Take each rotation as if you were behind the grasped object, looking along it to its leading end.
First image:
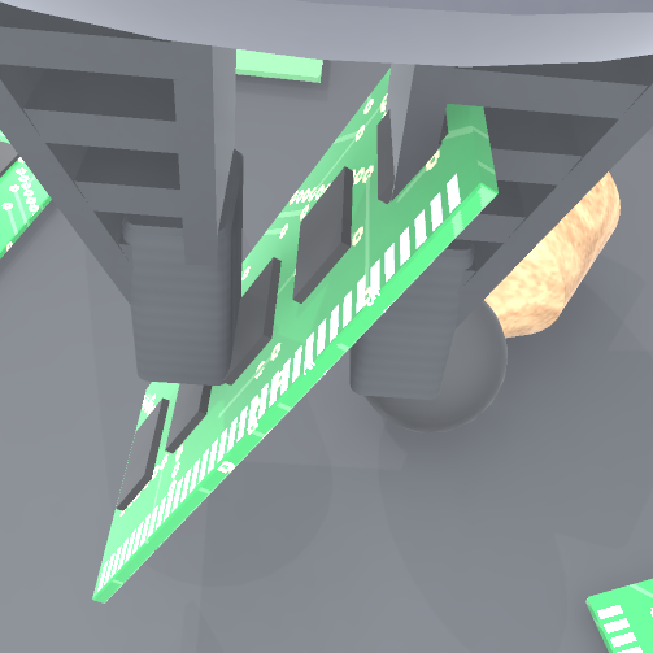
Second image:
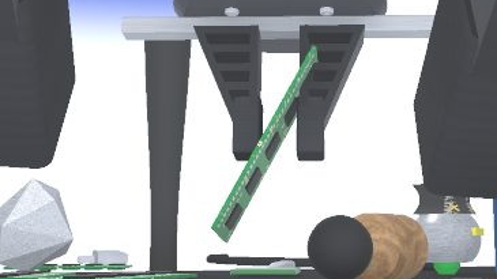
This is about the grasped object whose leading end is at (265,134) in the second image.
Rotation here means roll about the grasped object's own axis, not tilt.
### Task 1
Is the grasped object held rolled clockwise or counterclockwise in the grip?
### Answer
Counterclockwise
